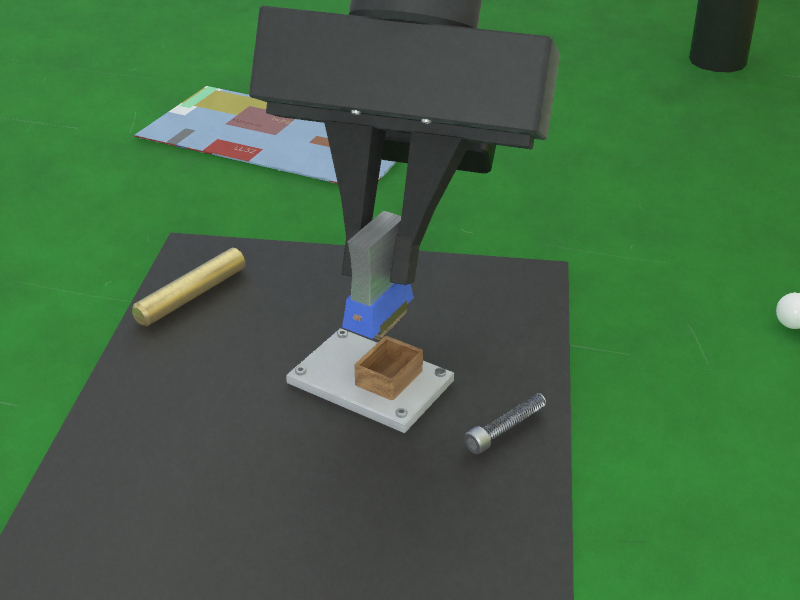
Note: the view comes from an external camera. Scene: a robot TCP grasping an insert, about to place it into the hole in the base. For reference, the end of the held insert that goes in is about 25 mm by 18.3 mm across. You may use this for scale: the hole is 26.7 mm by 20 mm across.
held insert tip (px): [379, 331]
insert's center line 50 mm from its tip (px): [376, 250]
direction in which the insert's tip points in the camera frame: [0.01, 0.80, 0.60]
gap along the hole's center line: 20.1 mm
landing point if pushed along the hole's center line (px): [379, 362]
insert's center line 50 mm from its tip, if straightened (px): [379, 248]
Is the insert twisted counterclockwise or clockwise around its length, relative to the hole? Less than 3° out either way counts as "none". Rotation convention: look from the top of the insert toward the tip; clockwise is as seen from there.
none
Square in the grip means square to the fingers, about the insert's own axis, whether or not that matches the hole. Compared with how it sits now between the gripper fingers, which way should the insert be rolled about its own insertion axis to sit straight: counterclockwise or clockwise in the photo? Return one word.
counterclockwise
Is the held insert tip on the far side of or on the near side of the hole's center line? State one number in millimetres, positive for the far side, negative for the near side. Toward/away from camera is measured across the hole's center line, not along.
-4.6
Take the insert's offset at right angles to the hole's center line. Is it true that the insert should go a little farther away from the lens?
Yes
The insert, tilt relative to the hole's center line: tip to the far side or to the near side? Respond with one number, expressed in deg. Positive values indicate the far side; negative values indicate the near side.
1.9
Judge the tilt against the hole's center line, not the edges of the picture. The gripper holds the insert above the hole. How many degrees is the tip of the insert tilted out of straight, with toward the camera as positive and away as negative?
-1.9°
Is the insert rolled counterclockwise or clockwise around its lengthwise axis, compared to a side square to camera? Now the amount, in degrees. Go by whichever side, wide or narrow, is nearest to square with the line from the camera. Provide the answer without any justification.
clockwise, 33.6°
